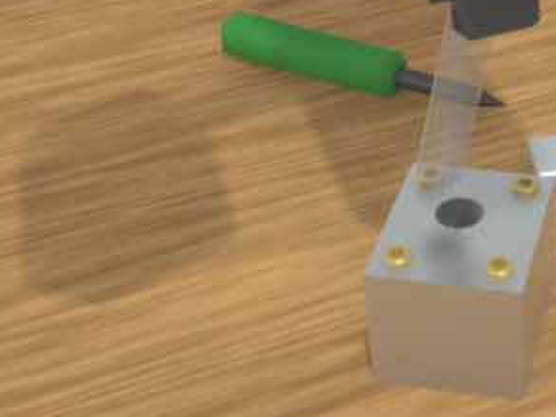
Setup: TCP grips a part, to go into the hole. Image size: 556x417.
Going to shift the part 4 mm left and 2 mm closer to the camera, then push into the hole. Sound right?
Not yet. That move goes the wrong way. Swing the part's top 12 deg left and 7 deg farther from the camera, pivoting on its bottom. Move the part 4 mm right and 2 mm closer to the camera. Then slide it straight in.
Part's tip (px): [438, 173]
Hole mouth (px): [459, 212]
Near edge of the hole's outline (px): [460, 228]
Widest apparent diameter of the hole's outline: 50 px
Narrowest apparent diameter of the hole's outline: 30 px
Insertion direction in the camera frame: [0.01, 0.84, 0.54]
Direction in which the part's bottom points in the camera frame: [-0.21, 0.76, 0.61]
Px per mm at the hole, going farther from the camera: 3.0
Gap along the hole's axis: 9 mm
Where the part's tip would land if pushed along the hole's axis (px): [440, 208]
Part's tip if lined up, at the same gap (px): [457, 178]
